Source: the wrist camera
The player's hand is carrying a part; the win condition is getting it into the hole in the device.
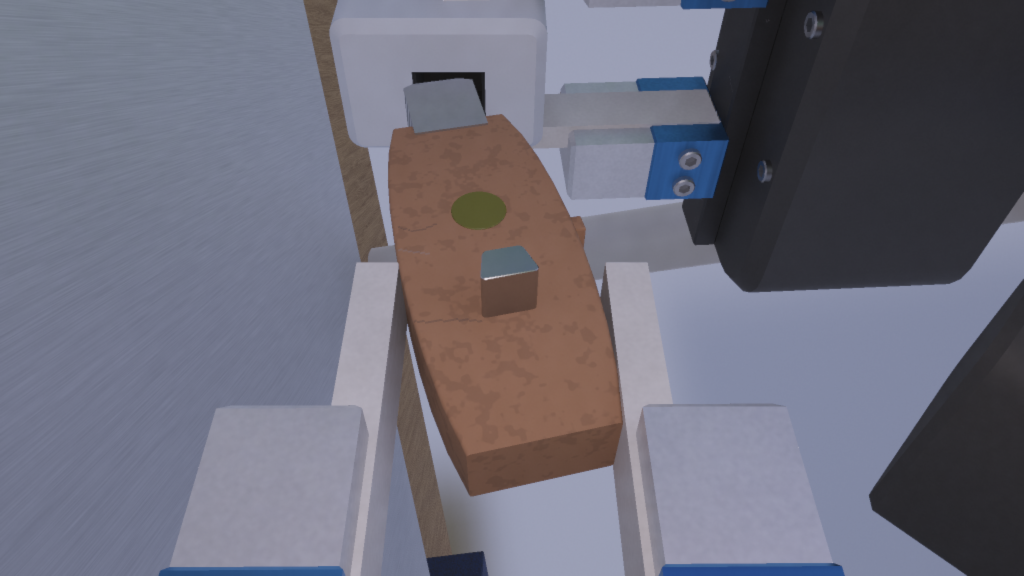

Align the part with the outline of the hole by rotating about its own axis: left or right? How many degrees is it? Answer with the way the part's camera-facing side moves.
0°
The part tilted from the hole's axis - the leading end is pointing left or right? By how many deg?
13° left
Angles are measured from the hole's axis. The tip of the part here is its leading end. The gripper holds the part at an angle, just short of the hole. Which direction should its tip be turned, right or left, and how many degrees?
Right, 13 degrees
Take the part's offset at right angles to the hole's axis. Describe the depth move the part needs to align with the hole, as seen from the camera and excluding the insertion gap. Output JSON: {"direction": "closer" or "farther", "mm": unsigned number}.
{"direction": "farther", "mm": 6.0}
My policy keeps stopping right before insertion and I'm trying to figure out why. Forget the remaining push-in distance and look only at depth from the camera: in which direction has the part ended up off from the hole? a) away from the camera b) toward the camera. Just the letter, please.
b
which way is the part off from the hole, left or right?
left
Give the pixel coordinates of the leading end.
(436, 101)
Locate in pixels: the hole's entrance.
(450, 103)
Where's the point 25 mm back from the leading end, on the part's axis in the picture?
(462, 186)
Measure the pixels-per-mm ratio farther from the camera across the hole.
4.2
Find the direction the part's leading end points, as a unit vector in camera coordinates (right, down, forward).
[-0.24, -0.73, 0.64]
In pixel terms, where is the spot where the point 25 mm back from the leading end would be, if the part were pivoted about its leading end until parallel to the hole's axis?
(428, 188)
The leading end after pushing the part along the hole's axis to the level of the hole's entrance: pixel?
(439, 75)
